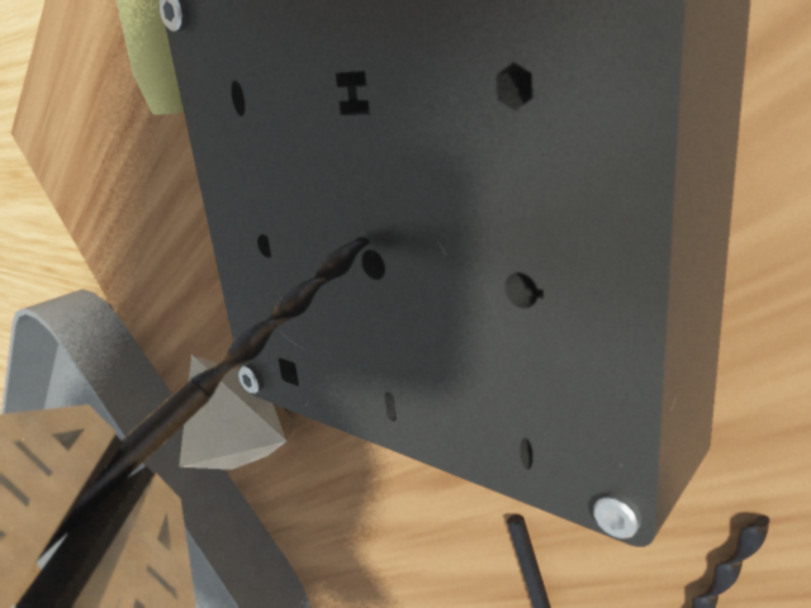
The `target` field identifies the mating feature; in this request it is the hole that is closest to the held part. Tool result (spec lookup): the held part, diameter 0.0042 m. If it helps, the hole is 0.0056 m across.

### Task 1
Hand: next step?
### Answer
Tilt the held part's tail end 17 degrees up in the image and 10 degrees closer to the camera, pivoting on its leading end. Move the held part 4.4 mm down in the image and 1.5 mm farther from the camera. Then push it straight in.
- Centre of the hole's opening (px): (373, 264)
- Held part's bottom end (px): (362, 241)
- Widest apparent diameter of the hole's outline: 32 px
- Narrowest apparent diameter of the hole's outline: 22 px
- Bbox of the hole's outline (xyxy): [361, 249, 385, 280]
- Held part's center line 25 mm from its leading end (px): (258, 336)
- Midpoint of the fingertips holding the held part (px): (108, 470)
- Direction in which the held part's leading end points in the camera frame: [0.58, -0.62, 0.52]
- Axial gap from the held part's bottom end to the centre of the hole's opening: 1.6 mm
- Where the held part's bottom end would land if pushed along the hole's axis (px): (368, 238)
